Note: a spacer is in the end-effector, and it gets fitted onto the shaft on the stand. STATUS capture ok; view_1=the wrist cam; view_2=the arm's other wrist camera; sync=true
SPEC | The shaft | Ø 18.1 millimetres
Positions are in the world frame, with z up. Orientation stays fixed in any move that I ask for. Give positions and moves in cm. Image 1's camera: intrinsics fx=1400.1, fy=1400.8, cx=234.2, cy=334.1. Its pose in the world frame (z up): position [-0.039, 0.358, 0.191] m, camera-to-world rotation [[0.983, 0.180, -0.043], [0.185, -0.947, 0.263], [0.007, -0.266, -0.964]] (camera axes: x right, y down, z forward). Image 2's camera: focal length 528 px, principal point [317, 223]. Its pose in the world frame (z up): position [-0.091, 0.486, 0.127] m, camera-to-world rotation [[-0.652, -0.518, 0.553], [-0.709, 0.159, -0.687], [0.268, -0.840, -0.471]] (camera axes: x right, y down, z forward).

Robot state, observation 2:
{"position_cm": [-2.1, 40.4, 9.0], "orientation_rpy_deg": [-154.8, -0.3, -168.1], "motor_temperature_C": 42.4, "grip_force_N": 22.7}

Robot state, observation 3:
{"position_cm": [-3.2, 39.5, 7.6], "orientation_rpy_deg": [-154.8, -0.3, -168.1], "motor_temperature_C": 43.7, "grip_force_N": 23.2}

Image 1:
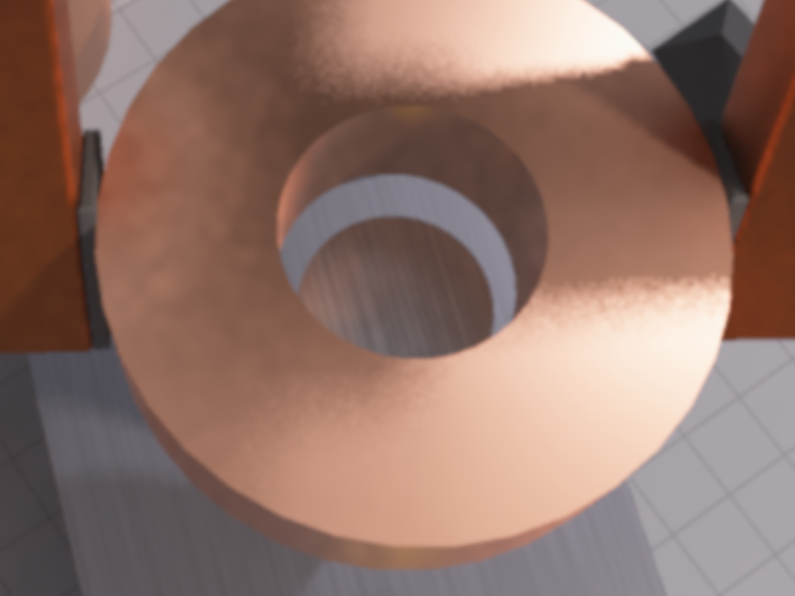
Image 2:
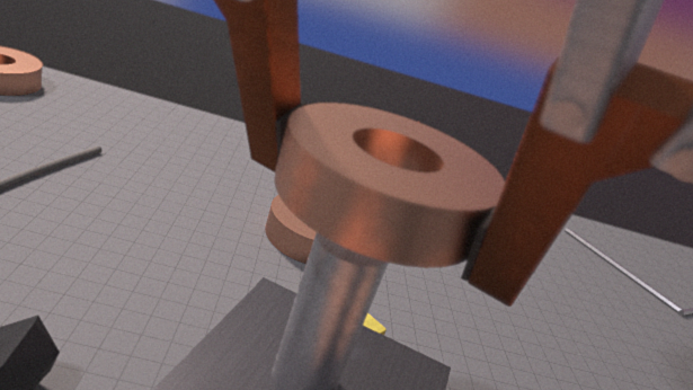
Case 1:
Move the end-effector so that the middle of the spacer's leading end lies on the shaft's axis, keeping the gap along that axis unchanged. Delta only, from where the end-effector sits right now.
[0.1, 0.2, 0.0]
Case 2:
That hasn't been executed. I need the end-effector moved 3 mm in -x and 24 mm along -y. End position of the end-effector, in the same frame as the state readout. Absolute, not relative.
[-3.5, 37.1, 7.6]
